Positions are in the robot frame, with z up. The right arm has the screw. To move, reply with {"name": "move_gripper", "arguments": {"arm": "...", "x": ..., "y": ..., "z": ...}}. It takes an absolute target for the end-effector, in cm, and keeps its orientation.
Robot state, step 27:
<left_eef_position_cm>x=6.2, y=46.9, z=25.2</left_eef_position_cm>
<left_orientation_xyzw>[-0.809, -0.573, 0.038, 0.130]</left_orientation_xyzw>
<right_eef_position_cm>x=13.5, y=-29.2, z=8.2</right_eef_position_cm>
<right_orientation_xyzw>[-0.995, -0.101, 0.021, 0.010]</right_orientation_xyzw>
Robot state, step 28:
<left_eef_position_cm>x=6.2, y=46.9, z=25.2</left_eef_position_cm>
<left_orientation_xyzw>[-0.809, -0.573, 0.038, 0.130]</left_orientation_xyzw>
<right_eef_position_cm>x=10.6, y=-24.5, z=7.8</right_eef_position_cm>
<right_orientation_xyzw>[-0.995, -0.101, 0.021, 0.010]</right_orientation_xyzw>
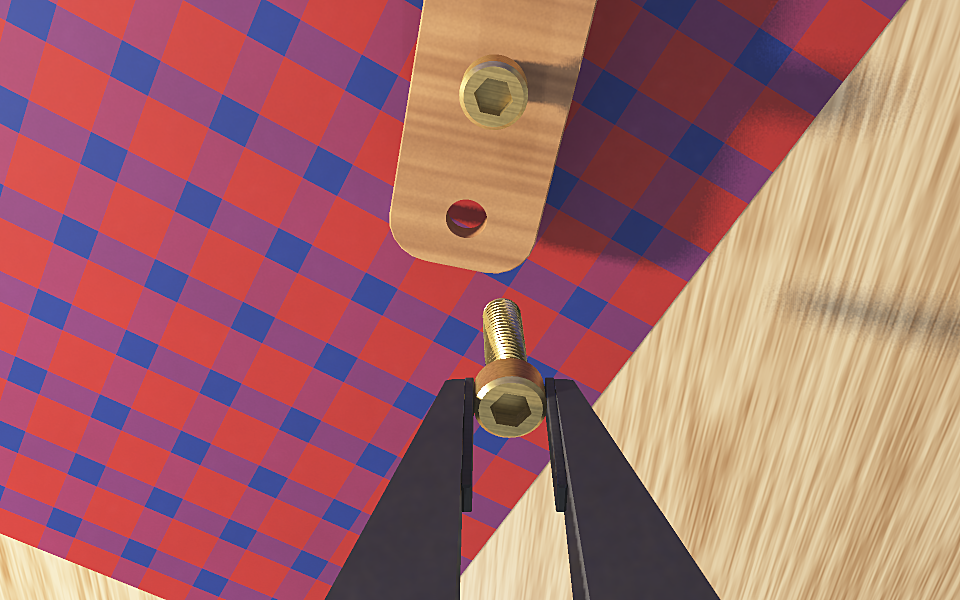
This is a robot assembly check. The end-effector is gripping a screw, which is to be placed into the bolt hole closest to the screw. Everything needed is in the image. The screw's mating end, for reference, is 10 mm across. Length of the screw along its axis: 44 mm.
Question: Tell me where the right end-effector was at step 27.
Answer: x=13.5, y=-29.2, z=8.2
